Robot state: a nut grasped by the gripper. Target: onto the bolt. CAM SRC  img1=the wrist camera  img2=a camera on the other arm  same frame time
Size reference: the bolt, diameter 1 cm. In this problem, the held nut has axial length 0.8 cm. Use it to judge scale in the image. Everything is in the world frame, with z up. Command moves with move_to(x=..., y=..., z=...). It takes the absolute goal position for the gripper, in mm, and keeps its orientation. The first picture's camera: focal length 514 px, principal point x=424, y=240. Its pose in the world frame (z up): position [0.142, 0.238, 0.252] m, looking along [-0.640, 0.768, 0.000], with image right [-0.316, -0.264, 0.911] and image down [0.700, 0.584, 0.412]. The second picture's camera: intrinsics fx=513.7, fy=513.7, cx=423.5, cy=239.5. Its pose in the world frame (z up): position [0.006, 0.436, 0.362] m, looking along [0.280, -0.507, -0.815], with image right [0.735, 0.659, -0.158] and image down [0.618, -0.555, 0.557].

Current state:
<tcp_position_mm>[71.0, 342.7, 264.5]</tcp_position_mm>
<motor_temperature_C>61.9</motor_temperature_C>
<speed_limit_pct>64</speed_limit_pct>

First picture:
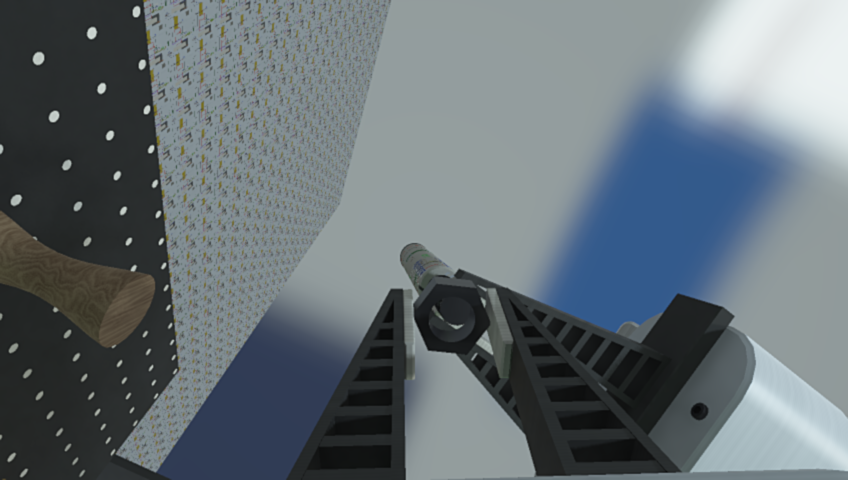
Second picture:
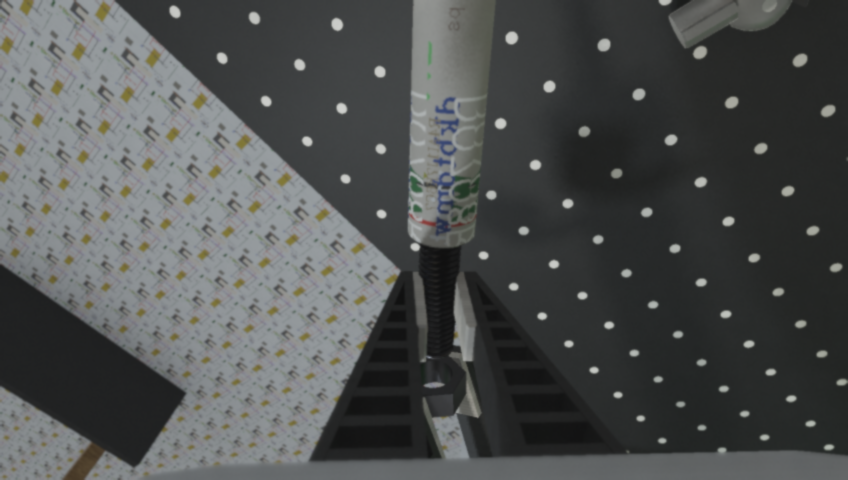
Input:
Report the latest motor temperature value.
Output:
61.9 C
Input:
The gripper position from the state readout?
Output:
[71.0, 342.7, 264.5]
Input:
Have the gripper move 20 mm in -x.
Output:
move_to(x=51.0, y=342.7, z=264.5)
